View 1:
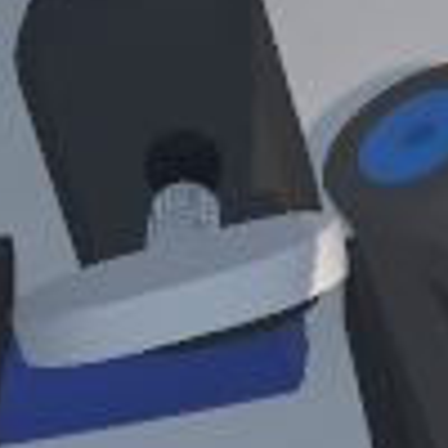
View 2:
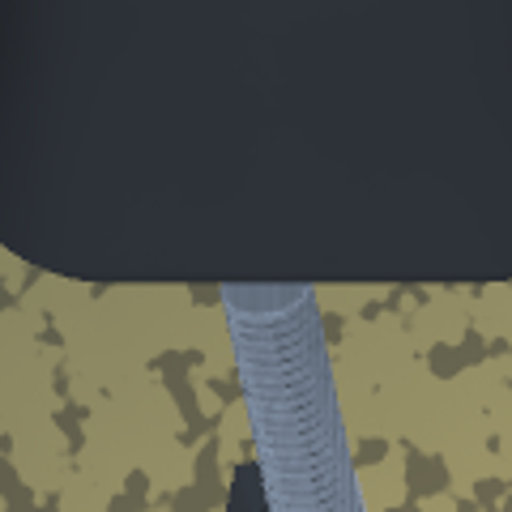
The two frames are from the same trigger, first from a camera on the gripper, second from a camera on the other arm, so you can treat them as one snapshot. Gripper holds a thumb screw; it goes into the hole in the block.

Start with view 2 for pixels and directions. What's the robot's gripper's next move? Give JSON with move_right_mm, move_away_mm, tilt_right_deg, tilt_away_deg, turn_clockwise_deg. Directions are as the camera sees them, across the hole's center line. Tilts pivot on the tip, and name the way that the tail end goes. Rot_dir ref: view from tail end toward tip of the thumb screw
{"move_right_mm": 1.9, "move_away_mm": 0.4, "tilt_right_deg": -10, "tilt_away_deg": -2, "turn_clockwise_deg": 0}
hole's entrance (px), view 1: [183, 166]
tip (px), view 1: [185, 214]
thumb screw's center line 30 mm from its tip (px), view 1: [179, 287]
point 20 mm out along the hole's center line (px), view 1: [184, 245]
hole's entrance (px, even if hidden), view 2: [294, 180]
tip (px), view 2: [265, 282]
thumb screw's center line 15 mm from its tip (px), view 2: [306, 468]
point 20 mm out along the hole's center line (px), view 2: [296, 442]
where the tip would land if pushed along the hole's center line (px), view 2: [264, 184]
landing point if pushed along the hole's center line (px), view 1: [185, 187]
